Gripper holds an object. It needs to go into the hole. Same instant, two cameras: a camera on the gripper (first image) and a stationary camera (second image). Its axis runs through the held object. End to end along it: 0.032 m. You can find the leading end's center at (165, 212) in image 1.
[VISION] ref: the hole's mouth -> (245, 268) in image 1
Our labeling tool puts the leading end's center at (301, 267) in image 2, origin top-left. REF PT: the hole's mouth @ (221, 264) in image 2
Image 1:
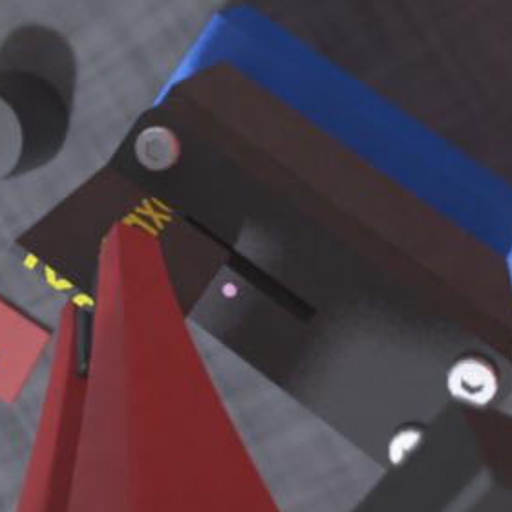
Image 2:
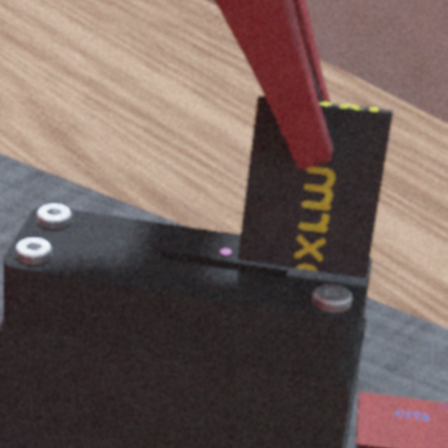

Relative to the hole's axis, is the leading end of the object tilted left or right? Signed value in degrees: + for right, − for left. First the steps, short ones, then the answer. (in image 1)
Leading end at (165, 212)
30 mm back along its center line: (89, 294)
If it were straight, that would be at (109, 265)
The difference has a component of 21.2 px left
At about 7.3 px/mm, that's 21.2 / 7.3 = 2.9 mm
Its back end leans asin(2.9 / 30) = 6° that way, so its leading end points right
Answer: 6
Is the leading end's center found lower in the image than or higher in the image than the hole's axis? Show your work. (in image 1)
Leading end at (165, 212), hole at (245, 268)
Gap along the axis ≈ 2.0 mm
Pushed straight in, it lands at (168, 209)
Its miss has a component of 52.4 px toward the top of the picture
Scale that way ≈ 6.21 px/mm
Offset = 52.4 / 6.21 = 8.4 mm
Answer: higher
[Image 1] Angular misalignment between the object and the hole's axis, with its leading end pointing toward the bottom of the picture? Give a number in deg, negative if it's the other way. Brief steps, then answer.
Leading end at (165, 212)
30 mm back along its center line: (89, 294)
If it were straight, that would be at (109, 265)
The difference has a component of 32.4 px toward the bottom of the picture
At about 7.4 px/mm, that's 32.4 / 7.4 = 4.4 mm
Its back end leans asin(4.4 / 30) = 8° that way, so its leading end points toward the top of the picture
Answer: -8
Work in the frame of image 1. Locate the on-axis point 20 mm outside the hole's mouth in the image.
(220, 308)
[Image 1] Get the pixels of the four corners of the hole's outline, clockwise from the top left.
(186, 212), (318, 310), (306, 325), (175, 227)
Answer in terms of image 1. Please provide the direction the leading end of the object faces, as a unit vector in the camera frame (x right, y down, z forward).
[0.39, -0.25, 0.89]
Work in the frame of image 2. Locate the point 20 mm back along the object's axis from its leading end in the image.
(315, 167)
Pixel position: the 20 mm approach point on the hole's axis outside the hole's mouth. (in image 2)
(229, 172)
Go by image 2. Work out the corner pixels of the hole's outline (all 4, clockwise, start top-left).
(159, 250), (288, 270), (285, 278), (156, 258)
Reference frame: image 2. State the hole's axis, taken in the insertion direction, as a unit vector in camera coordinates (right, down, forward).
[0.04, 0.83, 0.56]
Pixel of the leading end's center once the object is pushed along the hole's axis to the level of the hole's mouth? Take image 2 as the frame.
(300, 276)
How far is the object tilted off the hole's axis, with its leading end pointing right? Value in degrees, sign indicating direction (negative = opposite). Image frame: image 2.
-1
